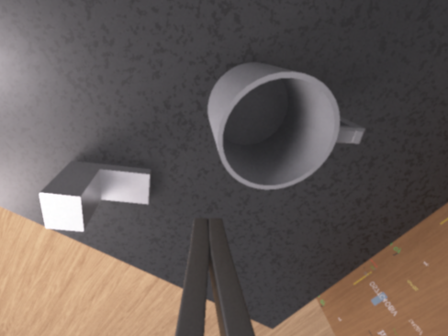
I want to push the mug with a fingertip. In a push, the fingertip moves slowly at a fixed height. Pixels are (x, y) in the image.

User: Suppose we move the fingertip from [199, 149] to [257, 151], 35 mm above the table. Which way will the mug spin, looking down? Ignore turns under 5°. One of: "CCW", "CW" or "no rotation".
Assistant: CCW
